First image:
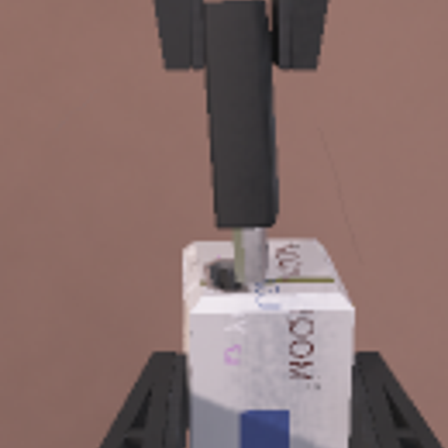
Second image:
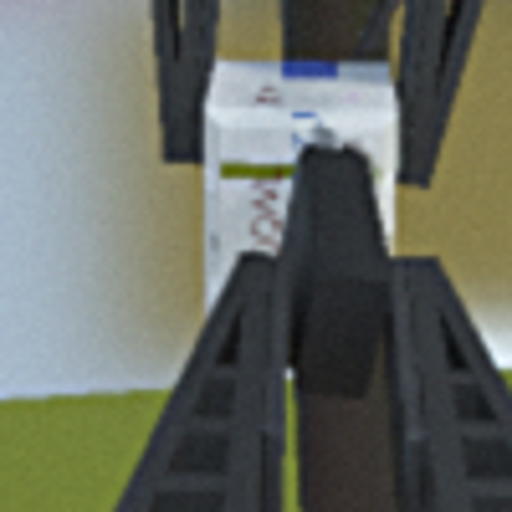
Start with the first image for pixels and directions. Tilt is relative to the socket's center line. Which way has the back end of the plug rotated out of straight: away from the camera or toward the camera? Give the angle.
Away from the camera, 8°
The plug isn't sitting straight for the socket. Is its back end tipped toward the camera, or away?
Away
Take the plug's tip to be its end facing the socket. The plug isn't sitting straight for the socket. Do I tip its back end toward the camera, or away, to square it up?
Toward
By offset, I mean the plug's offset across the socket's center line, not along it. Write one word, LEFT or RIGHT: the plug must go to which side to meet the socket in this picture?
LEFT
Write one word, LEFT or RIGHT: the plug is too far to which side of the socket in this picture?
RIGHT
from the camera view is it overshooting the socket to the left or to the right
to the right
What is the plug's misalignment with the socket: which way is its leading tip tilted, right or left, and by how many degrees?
Right, 4 degrees
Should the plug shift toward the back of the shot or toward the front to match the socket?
Toward the back
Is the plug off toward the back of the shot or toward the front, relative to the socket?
Toward the front
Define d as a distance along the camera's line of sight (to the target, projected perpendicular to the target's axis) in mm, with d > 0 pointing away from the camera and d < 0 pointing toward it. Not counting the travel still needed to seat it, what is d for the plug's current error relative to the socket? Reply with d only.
-2.8
